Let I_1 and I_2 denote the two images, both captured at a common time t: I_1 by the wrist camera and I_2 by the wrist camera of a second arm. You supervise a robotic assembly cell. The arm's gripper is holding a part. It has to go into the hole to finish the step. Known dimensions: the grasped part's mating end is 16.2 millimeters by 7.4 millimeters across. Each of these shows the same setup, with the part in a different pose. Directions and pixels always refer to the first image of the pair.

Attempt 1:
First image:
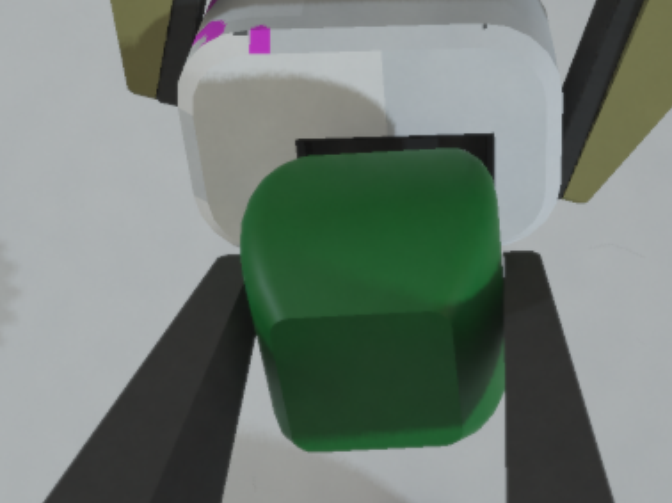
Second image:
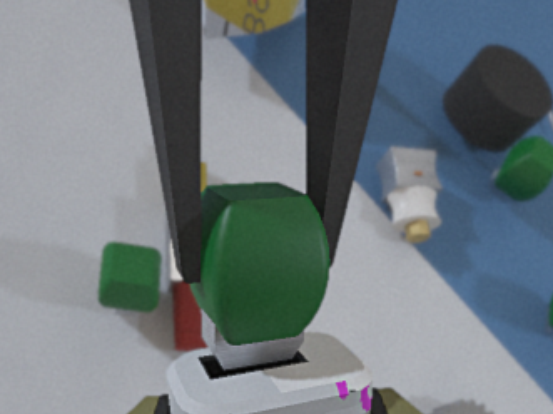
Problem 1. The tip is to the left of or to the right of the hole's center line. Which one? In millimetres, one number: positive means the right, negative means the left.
0
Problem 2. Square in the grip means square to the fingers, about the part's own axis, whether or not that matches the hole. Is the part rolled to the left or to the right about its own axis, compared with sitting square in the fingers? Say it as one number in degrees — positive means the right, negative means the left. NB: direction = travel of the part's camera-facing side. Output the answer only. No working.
-3
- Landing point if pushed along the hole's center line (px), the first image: (397, 179)
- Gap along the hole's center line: 0 mm

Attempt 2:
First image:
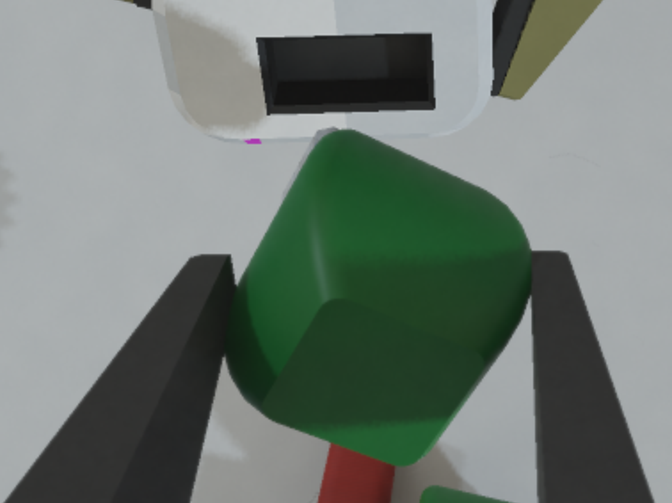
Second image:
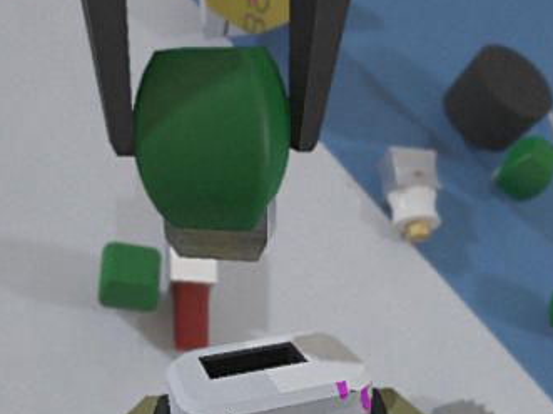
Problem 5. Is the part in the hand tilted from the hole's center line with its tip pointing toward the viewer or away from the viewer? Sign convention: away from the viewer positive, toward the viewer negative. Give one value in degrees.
2
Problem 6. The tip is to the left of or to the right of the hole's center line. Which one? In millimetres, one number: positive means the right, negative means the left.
4
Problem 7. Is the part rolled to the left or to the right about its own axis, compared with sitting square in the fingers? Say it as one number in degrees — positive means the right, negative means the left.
30
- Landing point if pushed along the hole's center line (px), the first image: (388, 76)
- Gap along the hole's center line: 20 mm

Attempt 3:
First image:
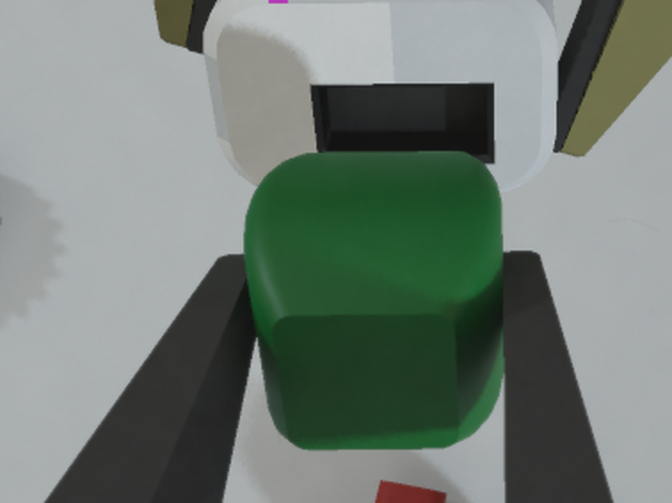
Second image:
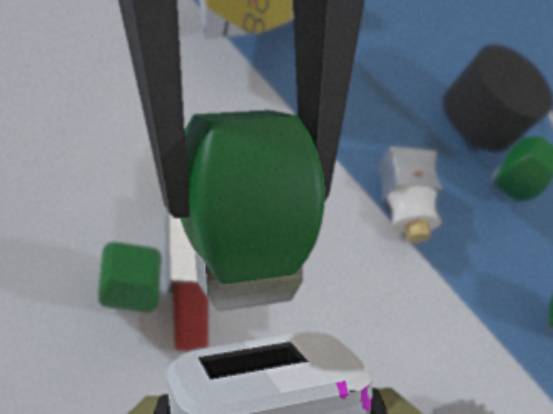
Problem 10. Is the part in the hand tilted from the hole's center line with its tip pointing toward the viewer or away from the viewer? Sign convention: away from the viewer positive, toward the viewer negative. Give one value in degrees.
0
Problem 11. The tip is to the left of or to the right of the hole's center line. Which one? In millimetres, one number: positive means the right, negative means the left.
0
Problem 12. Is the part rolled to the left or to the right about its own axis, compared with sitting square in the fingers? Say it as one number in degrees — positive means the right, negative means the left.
0
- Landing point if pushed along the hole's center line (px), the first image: (404, 125)
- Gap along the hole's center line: 11 mm

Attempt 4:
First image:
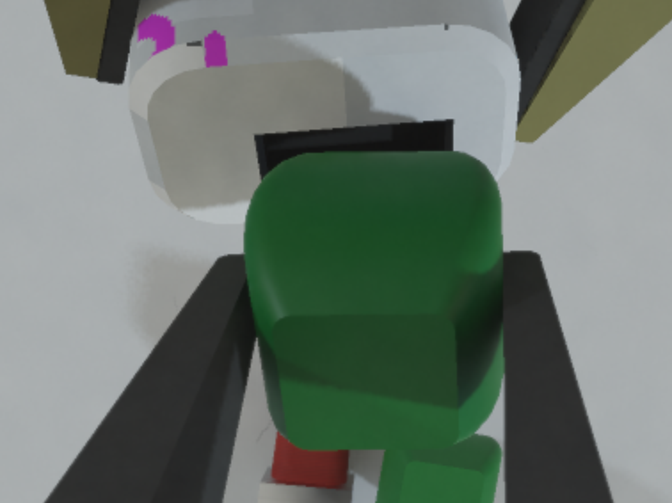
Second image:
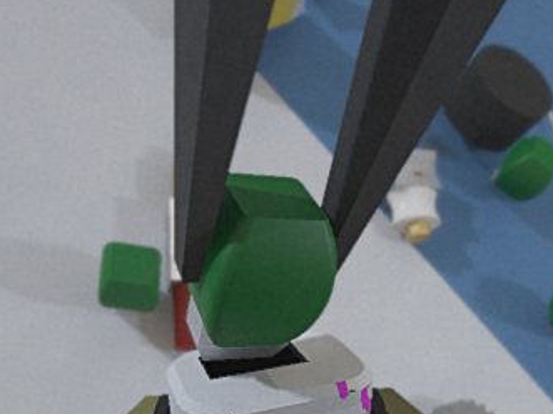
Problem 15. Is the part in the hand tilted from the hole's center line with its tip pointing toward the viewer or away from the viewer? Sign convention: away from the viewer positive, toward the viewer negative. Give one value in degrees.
18
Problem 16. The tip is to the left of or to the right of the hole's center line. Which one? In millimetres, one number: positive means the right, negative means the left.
3
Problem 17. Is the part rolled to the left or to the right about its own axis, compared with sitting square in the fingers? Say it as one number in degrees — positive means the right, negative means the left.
0
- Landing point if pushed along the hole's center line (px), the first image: (393, 158)
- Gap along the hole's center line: 3 mm
